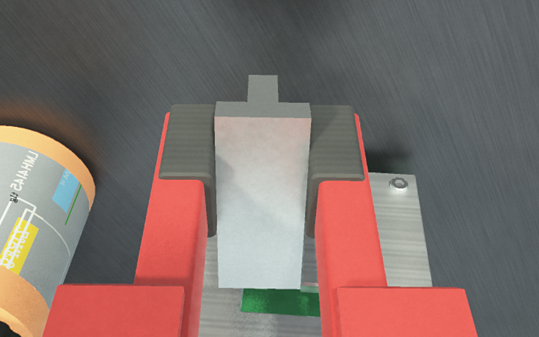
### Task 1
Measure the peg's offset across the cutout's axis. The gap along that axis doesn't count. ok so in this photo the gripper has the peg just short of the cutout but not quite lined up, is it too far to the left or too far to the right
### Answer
too far to the left
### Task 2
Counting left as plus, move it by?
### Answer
-6.3 mm
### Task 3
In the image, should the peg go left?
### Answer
No
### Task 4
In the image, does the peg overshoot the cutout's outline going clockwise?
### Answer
No.
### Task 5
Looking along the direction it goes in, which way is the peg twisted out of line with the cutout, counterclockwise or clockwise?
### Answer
It's twisted 3.9° counterclockwise out of line.
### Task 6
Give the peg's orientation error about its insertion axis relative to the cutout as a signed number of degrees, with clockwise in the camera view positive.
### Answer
-3.9°
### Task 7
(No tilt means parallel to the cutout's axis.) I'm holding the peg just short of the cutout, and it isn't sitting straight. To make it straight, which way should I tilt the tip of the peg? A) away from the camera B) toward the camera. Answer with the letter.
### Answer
A
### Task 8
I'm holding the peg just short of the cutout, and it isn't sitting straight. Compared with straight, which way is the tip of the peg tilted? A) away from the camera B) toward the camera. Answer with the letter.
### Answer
B
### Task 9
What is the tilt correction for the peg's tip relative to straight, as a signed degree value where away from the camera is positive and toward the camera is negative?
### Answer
+12.0°
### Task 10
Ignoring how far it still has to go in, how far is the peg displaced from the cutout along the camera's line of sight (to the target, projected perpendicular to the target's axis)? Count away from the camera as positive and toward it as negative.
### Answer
-3.3 mm
